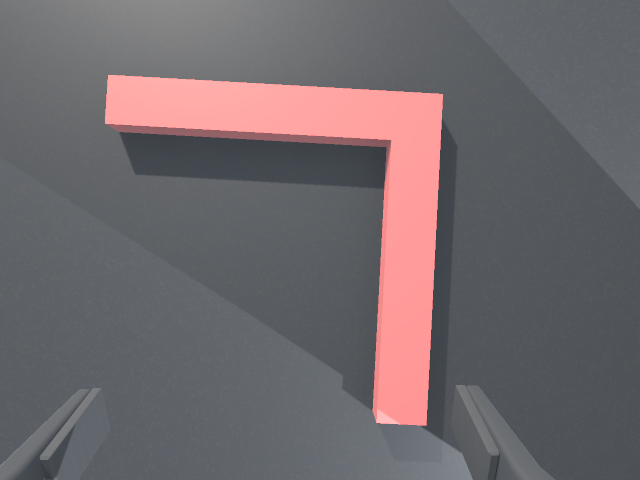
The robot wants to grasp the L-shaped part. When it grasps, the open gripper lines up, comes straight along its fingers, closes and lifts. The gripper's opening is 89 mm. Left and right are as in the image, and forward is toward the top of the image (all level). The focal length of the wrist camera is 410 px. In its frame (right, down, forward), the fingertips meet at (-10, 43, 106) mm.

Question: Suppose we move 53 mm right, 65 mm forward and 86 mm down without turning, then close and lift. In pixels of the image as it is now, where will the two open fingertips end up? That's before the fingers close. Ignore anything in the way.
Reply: (314, 197) and (503, 196)

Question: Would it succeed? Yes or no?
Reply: Yes
